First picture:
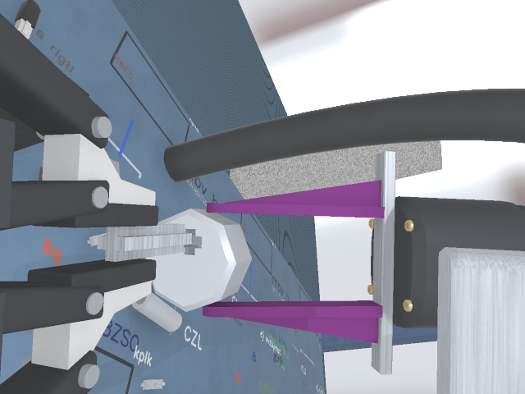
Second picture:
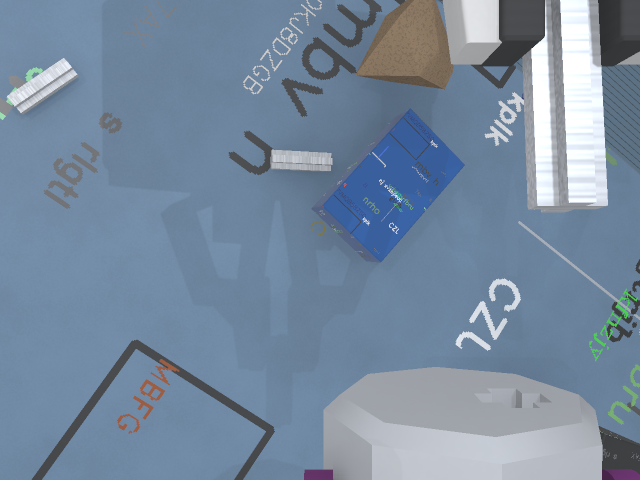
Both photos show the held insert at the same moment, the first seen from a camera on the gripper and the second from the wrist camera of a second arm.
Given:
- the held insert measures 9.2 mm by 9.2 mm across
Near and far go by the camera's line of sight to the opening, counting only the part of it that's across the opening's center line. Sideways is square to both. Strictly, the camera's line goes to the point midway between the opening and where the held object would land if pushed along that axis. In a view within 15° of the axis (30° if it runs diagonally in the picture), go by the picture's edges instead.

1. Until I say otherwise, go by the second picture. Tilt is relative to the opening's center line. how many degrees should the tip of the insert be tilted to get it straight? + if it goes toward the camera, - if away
-5°
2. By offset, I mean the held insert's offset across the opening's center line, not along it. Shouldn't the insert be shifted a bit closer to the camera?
No
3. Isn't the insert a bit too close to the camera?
Yes
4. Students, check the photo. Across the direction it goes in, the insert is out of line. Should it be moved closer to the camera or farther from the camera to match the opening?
Farther
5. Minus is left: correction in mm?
-7.2 mm
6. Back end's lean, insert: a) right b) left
b
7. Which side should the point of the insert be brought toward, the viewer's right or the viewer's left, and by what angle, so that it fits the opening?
The viewer's left, 2°
